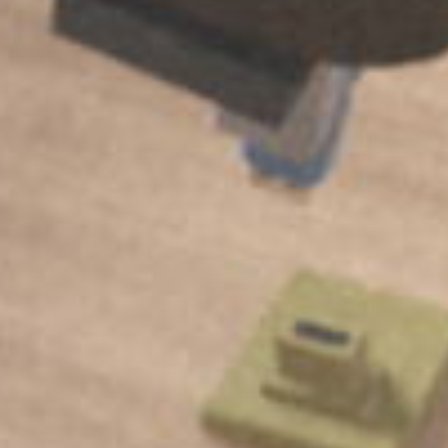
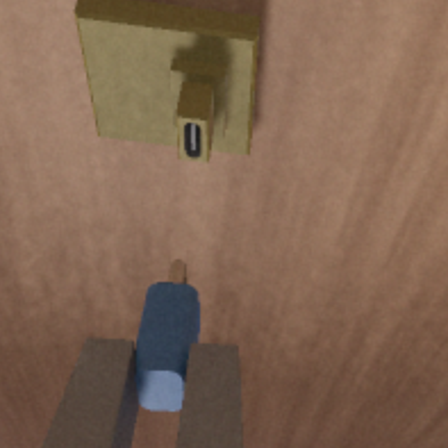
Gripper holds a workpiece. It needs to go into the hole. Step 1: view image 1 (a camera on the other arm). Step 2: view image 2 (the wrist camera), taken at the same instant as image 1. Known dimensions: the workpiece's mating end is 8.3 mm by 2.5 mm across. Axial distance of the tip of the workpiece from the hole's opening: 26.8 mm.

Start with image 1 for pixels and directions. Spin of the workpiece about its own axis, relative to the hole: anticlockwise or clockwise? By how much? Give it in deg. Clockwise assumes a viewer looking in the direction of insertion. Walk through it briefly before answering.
Across its tip, its midline runs from x=249, y=178 to x=308, y=203
Matched to the hole, that would run from x=250, y=177 to x=308, y=205
So it's rolled about 3° anticlockwise
Final answer: 3° anticlockwise
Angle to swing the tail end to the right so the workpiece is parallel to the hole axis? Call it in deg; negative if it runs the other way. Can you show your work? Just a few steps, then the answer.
Tip at x=279, y=191
10 mm back along its center line: x=291, y=140
If it were straight, that would be at x=271, y=131
The difference has a component of 18.5 px to the right
At about 8.22 px/mm, that's 18.5 / 8.22 = 2.3 mm
Its tail end leans asin(2.3 / 10) = 13° that way, so its tip points to the left
Final answer: -13
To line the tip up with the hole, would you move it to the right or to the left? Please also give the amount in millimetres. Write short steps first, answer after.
Tip at x=279, y=191, hole at x=320, y=334
Gap along the axis ≈ 26.8 mm
Pushed straight in, it lands at x=296, y=334
Its miss has a component of 23.9 px to the left
Scale that way ≈ 7.39 px/mm
Offset = 23.9 / 7.39 = 3.2 mm
Final answer: 3.2 mm right
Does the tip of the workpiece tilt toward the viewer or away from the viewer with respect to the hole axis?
Away
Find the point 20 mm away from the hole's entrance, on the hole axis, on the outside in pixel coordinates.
x=309, y=229
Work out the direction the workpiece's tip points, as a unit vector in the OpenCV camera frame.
[-0.28, 0.61, 0.74]
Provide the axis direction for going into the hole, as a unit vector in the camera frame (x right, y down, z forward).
[-0.03, 0.73, 0.69]
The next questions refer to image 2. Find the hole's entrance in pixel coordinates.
x=192, y=140
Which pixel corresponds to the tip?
x=179, y=277
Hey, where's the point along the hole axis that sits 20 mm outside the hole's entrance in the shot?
x=177, y=232
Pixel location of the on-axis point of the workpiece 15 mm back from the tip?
x=168, y=342
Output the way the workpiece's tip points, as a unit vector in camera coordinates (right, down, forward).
[0.01, -0.75, 0.66]
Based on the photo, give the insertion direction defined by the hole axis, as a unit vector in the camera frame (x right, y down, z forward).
[0.07, -0.90, 0.43]
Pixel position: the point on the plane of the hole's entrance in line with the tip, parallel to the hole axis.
x=199, y=153
